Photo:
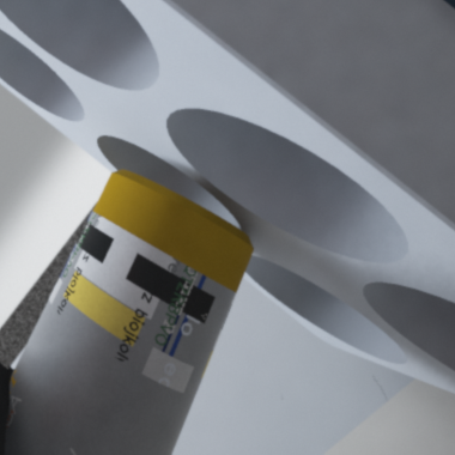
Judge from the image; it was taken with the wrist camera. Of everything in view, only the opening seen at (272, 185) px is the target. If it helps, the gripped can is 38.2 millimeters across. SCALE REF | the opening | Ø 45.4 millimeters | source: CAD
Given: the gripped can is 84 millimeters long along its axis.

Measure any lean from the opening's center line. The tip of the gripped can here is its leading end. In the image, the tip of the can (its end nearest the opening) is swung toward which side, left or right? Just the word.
left

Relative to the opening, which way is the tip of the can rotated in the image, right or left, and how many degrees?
Left, 6 degrees

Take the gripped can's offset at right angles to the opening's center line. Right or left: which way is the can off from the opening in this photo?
It's off to the left.

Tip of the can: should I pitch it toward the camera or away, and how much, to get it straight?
Away, 9°

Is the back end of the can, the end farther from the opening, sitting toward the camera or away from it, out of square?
Away from it

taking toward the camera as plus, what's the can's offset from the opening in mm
-37.1 mm

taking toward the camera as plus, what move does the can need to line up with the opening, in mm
+37.1 mm
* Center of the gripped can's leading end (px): x=182, y=202
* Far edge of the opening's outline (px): x=250, y=211
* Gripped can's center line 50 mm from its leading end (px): x=91, y=405
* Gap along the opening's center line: 3.4 mm
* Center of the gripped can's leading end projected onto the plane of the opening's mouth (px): x=189, y=191
